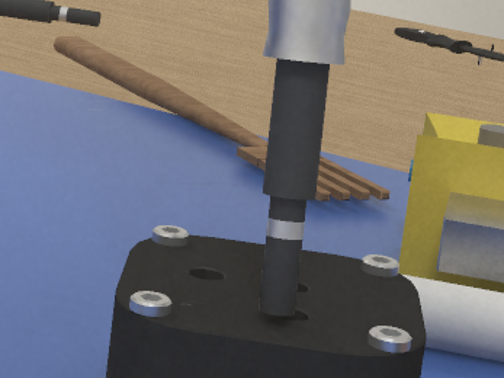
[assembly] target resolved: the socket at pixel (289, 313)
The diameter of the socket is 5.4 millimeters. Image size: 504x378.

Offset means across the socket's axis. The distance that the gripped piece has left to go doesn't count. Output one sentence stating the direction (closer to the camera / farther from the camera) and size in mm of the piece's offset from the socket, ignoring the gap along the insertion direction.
The piece is 4.4 mm closer to the camera.

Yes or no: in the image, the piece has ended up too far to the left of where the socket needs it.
Yes

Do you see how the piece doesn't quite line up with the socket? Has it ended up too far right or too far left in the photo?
It's ended up too far left.

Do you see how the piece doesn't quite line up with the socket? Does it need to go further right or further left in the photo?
It needs to go further right.

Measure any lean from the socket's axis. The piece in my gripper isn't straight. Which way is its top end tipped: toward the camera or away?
Away from the camera.
